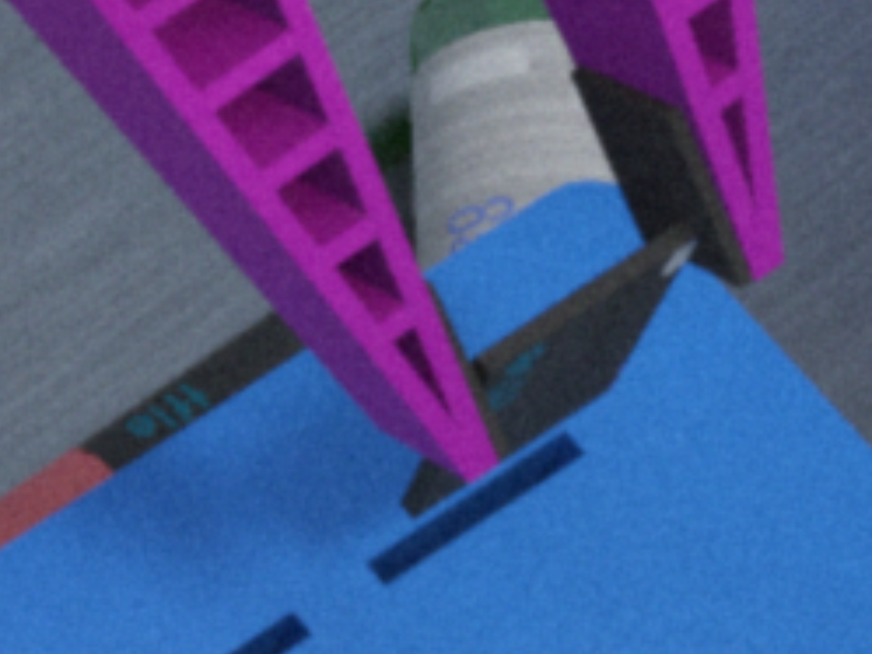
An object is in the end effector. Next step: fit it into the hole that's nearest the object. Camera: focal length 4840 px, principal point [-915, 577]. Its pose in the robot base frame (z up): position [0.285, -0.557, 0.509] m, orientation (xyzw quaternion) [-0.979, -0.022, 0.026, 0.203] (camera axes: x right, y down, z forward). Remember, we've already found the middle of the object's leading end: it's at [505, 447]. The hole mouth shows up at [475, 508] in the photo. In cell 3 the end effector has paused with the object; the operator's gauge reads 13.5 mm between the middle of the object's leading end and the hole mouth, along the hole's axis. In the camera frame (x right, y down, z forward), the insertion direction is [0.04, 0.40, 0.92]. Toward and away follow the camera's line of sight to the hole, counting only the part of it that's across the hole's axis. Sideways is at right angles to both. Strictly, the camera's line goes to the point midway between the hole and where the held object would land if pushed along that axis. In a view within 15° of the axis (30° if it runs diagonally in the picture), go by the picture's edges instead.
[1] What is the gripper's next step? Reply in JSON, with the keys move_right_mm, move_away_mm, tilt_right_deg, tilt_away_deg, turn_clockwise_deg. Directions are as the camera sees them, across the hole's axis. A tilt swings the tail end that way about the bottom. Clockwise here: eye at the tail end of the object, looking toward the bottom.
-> {"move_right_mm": 0.2, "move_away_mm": -0.1, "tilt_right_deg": 0, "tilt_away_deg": 0, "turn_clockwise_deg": 0}
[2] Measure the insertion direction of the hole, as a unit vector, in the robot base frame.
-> [0.00, 0.00, -1.00]
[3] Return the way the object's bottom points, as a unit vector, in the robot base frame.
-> [0.00, 0.00, -1.00]
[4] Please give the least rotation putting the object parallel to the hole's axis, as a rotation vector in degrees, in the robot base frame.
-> [0, 0, 0]
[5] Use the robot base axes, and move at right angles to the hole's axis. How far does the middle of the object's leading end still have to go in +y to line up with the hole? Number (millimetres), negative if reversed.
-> 0
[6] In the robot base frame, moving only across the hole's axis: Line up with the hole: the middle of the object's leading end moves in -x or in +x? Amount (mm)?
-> 0 mm
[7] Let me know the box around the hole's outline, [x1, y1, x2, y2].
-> [364, 430, 586, 587]
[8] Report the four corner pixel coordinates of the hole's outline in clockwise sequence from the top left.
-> [364, 563], [565, 430], [586, 453], [385, 587]
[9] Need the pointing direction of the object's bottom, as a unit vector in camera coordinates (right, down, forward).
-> [0.04, 0.40, 0.92]
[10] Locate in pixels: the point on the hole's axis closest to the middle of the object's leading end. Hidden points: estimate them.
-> [507, 449]
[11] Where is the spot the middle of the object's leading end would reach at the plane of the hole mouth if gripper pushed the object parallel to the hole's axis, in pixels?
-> [473, 506]
